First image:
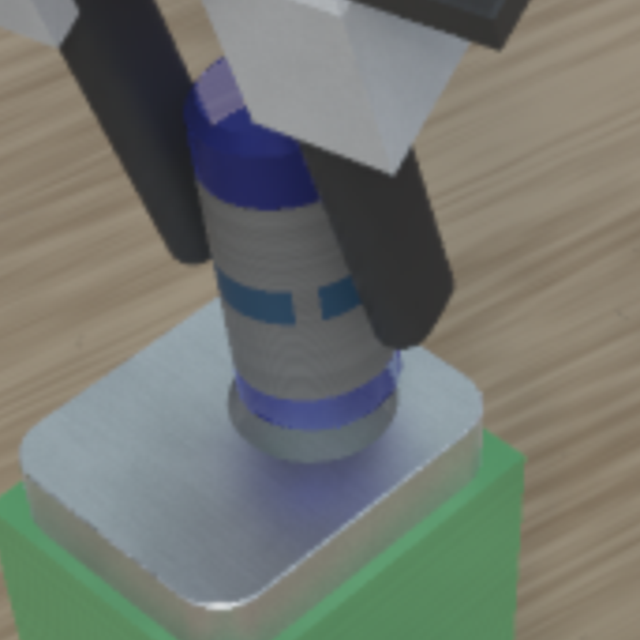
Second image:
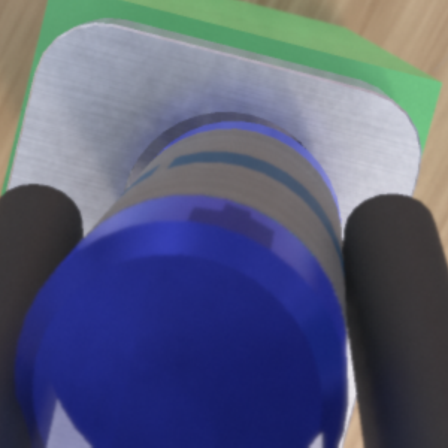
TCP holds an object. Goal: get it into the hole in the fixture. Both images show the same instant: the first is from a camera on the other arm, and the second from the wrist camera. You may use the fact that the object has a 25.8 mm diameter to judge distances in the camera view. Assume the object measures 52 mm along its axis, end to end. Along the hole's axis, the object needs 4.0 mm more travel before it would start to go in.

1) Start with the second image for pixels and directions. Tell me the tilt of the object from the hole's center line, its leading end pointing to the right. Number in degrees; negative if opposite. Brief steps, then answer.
Leading end at (237, 221)
50 mm back along its center line: (179, 383)
If it were straight, that would be at (241, 384)
The difference has a component of 61.6 px to the left
At about 13.04 px/mm, that's 61.6 / 13.04 = 4.7 mm
Its back end leans asin(4.7 / 50) = 5° that way, so its leading end points to the right
Answer: 5
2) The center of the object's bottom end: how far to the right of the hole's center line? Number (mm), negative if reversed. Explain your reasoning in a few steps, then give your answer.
Leading end at (237, 221), hole at (226, 216)
Gap along the axis ≈ 4.0 mm
Pushed straight in, it lands at (236, 213)
Its miss has a component of 10.7 px to the right
Scale that way ≈ 7.77 px/mm
Offset = 10.7 / 7.77 = 1.4 mm
Answer: 1.4
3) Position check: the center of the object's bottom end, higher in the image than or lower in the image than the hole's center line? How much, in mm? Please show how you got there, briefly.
Leading end at (237, 221), hole at (226, 216)
Gap along the axis ≈ 4.0 mm
Pushed straight in, it lands at (236, 213)
Its miss has a component of 3.0 px toward the top of the picture
Scale that way ≈ 7.64 px/mm
Offset = 3.0 / 7.64 = 0.4 mm
Answer: higher, 0.4 mm
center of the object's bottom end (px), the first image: (320, 381)
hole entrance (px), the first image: (312, 399)
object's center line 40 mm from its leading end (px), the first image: (286, 163)
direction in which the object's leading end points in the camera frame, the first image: [0.12, 0.59, 0.80]
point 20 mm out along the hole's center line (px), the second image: (225, 261)
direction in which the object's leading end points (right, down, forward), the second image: [0.12, -0.08, 0.99]
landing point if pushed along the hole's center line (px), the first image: (321, 400)
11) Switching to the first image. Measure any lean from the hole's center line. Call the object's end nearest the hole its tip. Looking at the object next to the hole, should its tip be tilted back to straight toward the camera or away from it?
Its tip should be tilted back away from the camera.
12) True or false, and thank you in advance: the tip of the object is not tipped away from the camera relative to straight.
True
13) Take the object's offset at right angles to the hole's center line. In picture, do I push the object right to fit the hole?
No
